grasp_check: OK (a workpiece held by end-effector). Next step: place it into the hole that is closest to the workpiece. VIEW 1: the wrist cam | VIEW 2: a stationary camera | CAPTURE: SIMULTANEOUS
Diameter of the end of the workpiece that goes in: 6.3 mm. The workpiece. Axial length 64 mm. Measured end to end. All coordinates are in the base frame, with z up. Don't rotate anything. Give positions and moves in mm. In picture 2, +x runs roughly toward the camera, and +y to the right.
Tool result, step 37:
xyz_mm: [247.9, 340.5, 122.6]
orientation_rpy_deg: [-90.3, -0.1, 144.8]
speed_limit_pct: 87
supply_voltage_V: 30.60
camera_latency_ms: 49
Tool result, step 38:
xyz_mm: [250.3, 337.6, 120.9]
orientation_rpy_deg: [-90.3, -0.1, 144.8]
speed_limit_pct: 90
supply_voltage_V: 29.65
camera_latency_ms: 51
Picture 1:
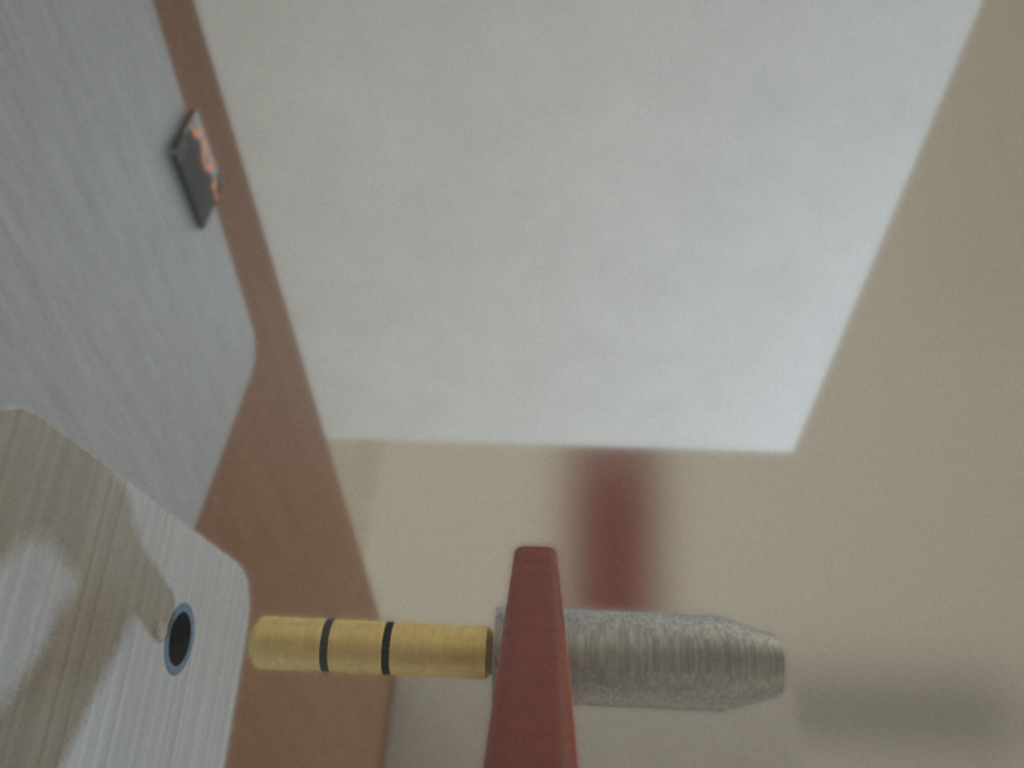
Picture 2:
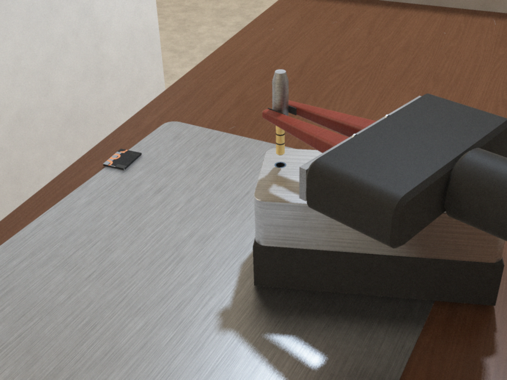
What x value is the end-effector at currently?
250.3
